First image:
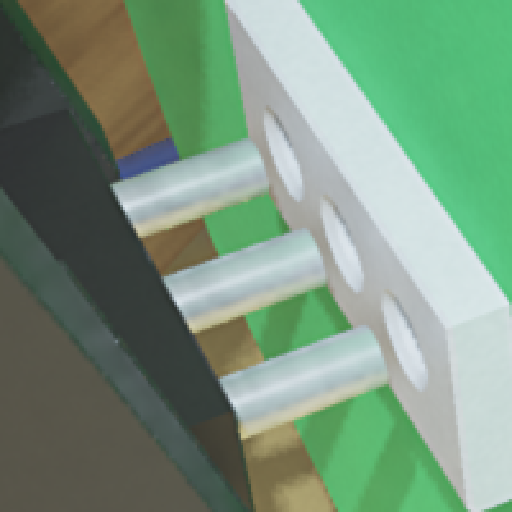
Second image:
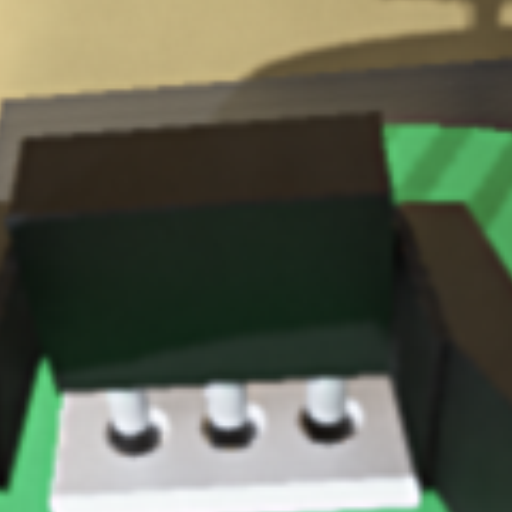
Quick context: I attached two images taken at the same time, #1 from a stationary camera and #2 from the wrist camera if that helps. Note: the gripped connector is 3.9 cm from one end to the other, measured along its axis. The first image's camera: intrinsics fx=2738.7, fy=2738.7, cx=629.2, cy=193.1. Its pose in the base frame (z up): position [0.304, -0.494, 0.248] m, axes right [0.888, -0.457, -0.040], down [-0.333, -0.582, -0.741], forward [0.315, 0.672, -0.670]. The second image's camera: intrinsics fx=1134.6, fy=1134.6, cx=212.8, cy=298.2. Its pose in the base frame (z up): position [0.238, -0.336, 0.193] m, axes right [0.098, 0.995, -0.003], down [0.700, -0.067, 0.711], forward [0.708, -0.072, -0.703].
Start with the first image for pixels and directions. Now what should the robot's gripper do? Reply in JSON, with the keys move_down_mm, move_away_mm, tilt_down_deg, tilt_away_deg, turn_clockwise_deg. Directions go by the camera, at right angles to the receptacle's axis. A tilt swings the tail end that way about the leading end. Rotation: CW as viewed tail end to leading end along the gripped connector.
{"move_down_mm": -0.2, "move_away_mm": -0.1, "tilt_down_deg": 0, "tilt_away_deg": 0, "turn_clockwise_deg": 0}
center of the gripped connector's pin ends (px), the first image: (314, 256)
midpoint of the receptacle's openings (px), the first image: (341, 243)
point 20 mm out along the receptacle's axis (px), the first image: (93, 334)
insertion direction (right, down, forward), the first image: [0.89, -0.33, 0.32]
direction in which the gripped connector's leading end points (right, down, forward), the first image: [0.89, -0.33, 0.31]
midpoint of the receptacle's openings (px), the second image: (232, 425)
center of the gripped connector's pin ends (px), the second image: (230, 412)
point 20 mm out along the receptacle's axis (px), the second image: (216, 314)
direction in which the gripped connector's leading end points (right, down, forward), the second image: [0.09, 0.70, 0.71]
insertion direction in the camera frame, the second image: [0.10, 0.70, 0.71]
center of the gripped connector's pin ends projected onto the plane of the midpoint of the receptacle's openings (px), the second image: (231, 424)
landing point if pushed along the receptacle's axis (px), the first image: (342, 246)
